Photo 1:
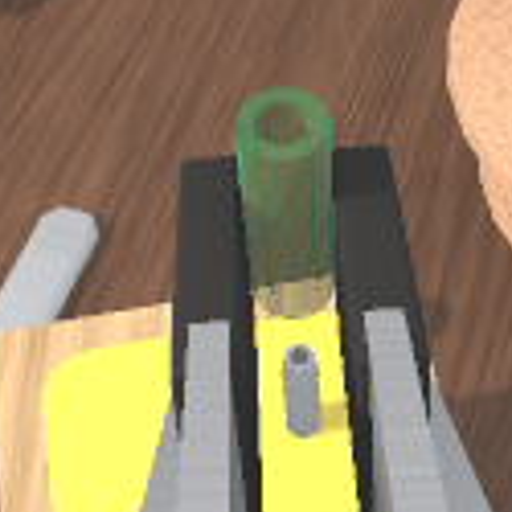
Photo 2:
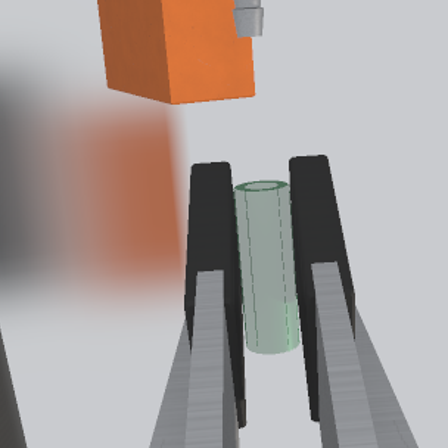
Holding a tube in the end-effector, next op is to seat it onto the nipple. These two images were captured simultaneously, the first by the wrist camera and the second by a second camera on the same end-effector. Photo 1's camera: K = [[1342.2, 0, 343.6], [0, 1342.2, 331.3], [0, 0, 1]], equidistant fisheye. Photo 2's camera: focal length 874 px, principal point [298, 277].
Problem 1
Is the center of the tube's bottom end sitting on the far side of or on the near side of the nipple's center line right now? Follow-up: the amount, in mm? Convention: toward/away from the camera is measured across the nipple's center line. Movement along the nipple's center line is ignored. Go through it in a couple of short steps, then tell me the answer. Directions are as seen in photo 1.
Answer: Photo 1: leading end at [293, 285], nipple at [299, 356]
Photo 2: leading end at [261, 185], nipple at [249, 36]
Let g be the gap along the axis, d the offset away from photo 1's camera, and s the offset to the right in photo 1
s ≈ -0.2 mm
In photo 1 it looks 8.6 mm out along the axis: 0.51 g + 0.86 d = 8.6
In photo 2 it looks 25.3 mm out along the axis: 1.0 g - 0.03 d = 25.3
Solving: g = 25.2 mm, d = -4.9 mm
=> Near side, 4.9 mm
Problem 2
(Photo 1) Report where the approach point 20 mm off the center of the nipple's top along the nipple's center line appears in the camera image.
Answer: [294, 275]
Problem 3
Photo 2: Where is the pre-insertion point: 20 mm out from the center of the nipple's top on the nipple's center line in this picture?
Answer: [257, 151]
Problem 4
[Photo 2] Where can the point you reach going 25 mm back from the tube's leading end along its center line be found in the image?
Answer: [271, 319]
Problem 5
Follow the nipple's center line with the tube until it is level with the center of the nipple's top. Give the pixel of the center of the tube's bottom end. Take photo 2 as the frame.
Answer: [251, 37]
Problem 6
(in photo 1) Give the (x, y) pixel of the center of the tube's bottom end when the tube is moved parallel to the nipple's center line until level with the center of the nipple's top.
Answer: [300, 388]
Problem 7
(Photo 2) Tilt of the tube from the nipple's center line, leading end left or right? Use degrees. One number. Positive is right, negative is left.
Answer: 0
